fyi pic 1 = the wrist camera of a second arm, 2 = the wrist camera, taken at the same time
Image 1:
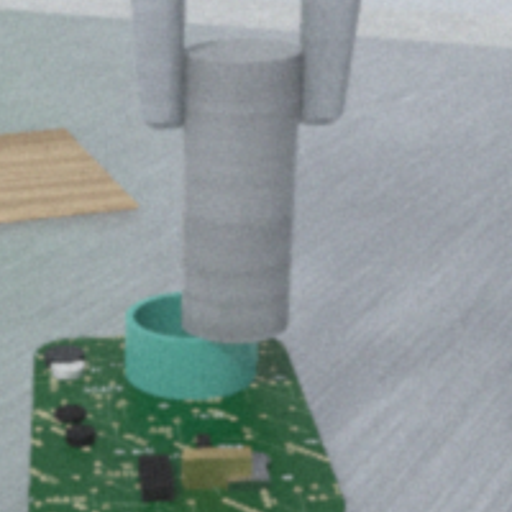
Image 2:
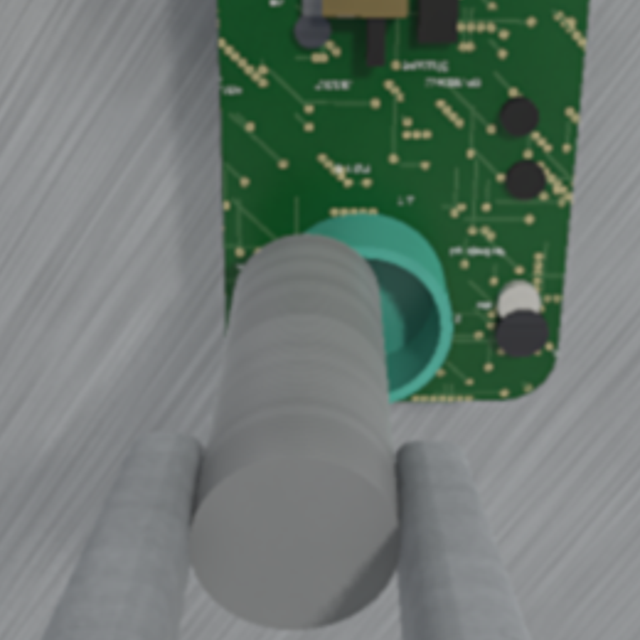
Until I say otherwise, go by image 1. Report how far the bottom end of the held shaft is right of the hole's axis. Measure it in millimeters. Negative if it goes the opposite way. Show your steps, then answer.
Tip at (234,322), hole at (191,315)
Gap along the axis ≈ 0.1 mm
Pushed straight in, it lands at (234,323)
Its miss has a component of 43.5 px right
Scale that way ≈ 6.01 px/mm
Offset = 43.5 / 6.01 = 7.2 mm
Answer: 7.2
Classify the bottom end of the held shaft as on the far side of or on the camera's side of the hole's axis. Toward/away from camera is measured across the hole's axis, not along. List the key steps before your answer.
Image 1: tip at (234,322), hole at (191,315)
Image 2: tip at (307,301), hole at (362,329)
Let g be the gap along the axis, d the offset away from image 1's camera, and s the offset to the right in image 1
s ≈ 7.2 mm
In image 1 it looks -1.1 mm out along the axis: 0.93 g + 0.37 d - 0.01 s = -1.1
In image 2 it looks -3.8 mm out along the axis: 0.49 g + 0.86 d - 0.15 s = -3.8
Solving: g = 0.2 mm, d = -3.3 mm
Answer: camera's side
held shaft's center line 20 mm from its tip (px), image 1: (238,205)
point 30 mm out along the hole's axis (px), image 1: (193,138)
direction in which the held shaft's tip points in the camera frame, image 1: [0.04, 0.88, 0.47]
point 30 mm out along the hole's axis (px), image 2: (370,480)
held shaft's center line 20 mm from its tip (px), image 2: (302,390)
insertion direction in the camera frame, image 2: [-0.05, -0.34, 0.94]
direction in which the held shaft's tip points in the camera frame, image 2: [-0.05, -0.34, 0.94]
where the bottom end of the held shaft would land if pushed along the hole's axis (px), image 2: (307,300)
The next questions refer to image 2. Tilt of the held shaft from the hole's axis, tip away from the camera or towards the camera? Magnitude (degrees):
0°
